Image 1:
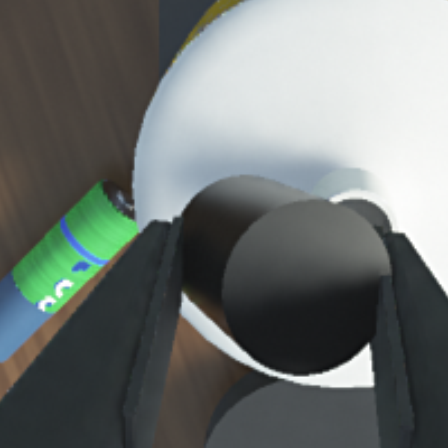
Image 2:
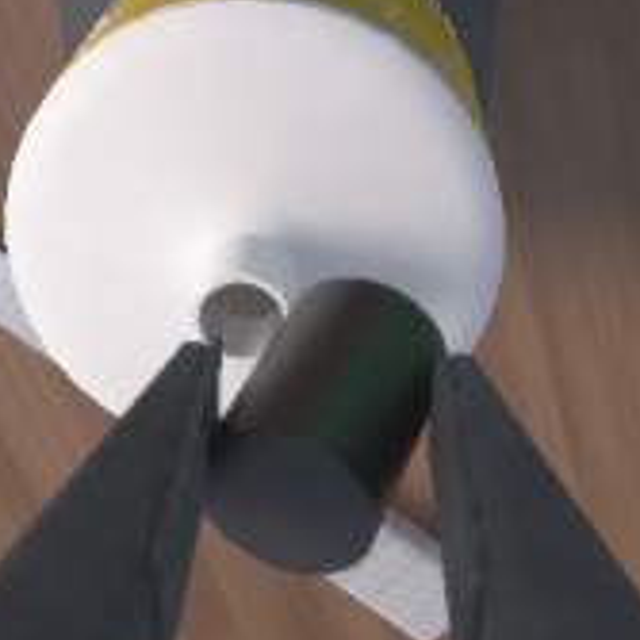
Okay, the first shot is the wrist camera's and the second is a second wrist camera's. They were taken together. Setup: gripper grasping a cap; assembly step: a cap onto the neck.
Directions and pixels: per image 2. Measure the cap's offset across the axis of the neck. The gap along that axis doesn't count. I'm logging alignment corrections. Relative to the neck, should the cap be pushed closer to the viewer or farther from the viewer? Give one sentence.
It should be pushed farther from the viewer.
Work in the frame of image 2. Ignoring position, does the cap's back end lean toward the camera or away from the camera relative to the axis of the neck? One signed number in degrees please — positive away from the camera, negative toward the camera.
+11
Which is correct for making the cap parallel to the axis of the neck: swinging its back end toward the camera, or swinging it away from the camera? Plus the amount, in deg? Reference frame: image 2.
11° toward
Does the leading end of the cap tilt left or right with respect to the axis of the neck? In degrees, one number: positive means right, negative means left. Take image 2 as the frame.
+17
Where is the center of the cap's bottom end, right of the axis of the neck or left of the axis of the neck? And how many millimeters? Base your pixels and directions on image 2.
13.7 mm right
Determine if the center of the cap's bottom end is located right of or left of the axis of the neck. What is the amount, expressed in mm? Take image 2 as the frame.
13.7 mm right
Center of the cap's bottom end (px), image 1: (243, 248)
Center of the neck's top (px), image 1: (354, 234)
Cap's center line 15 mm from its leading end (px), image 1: (280, 271)
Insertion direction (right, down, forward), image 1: [0.05, -0.34, 0.94]
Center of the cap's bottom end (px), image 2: (366, 346)
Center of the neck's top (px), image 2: (241, 321)
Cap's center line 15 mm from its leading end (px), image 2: (318, 437)
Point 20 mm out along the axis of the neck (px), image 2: (224, 417)
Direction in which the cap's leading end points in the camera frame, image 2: [0.36, -0.61, 0.71]
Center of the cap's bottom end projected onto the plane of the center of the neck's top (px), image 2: (366, 321)
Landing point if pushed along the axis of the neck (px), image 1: (245, 233)
